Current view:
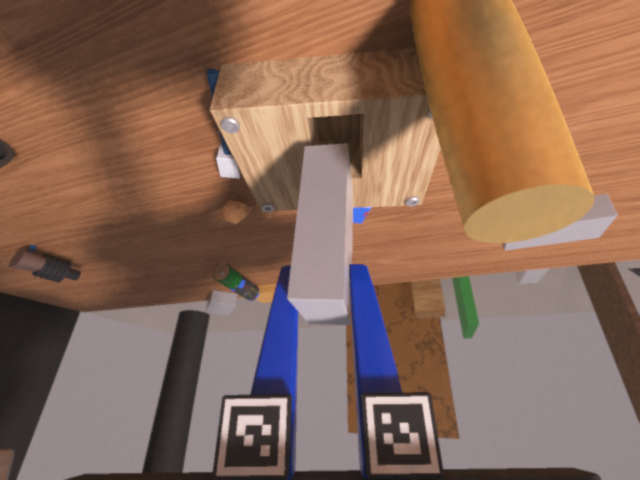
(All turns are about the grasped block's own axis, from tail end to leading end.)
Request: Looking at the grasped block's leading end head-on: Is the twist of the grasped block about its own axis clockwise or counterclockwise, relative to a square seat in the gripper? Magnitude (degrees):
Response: Clockwise, 8 degrees
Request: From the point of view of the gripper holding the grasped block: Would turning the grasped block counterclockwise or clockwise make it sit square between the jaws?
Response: Clockwise
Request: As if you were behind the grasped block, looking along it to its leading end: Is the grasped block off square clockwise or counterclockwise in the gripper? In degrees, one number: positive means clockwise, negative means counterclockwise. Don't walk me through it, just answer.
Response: -8
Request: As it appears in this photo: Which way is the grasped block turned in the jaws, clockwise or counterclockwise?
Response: Counterclockwise
